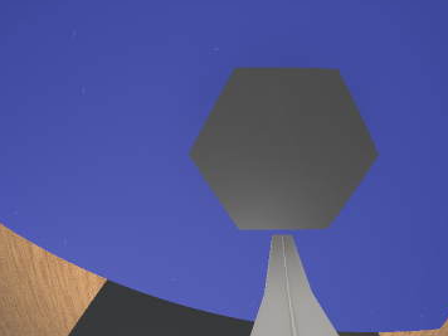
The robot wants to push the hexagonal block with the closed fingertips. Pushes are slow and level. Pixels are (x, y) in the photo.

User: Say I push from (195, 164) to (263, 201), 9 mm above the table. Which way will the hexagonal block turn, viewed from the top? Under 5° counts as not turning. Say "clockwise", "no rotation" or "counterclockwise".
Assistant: counterclockwise
